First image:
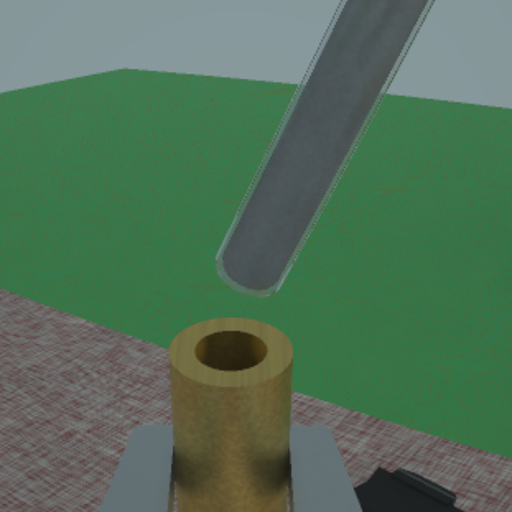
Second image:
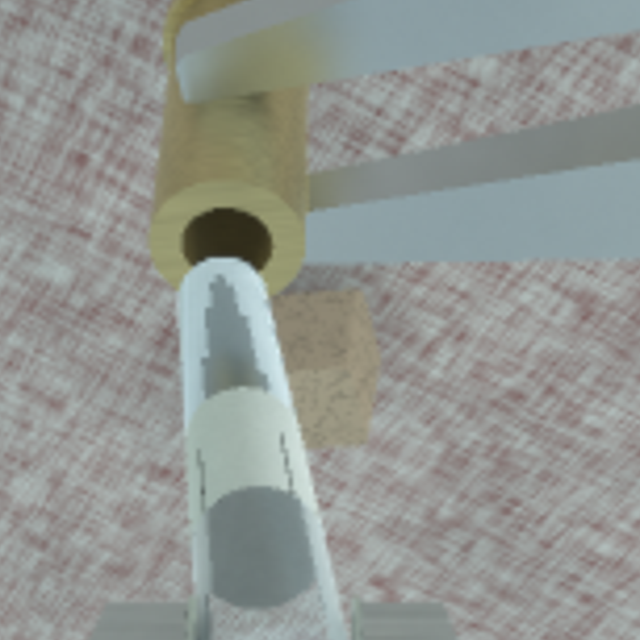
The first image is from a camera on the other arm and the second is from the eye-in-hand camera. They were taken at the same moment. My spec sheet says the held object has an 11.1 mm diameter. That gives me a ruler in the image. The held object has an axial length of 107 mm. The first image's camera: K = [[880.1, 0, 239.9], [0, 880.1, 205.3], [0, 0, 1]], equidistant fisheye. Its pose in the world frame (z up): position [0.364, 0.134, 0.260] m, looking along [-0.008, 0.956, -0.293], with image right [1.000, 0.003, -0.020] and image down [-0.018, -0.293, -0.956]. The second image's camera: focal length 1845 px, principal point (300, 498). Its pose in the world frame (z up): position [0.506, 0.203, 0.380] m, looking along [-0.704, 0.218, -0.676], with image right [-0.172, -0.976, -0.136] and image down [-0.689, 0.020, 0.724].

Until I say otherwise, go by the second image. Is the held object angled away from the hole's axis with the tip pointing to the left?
yes
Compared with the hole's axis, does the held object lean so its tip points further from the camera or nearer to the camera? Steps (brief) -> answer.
If it were straight, the held object would be seen about 38° from end-on
It's seen about 15° from end-on
Its rear end leans 38 - 15 = 23° nearer to the camera, so its tip points further from the camera
Final answer: further
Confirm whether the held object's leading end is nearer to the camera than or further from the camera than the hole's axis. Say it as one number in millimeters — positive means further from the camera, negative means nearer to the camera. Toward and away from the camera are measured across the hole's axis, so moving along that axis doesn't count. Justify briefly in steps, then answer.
The second image: tip at (222, 298), hole at (227, 245)
The first image: tip at (246, 275), hole at (230, 350)
Let g be the gap along the axis, d the offset away from the second image's camera, and s the offset to the right in the second image
s ≈ -0.2 mm
In the second image it looks 6.6 mm out along the axis: 0.6 g + 0.8 d = 6.6
In the first image it looks 2.5 mm across the axis (right is positive): -0.96 d - 0.27 s = 2.5
Solving: g = 14.4 mm, d = -2.5 mm
Final answer: -2.5
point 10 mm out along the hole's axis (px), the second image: (223, 292)
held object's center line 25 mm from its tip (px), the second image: (230, 357)
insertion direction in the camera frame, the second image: [0.01, -0.70, 0.71]
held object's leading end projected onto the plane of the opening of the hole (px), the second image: (227, 229)
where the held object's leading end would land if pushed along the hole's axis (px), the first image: (246, 351)
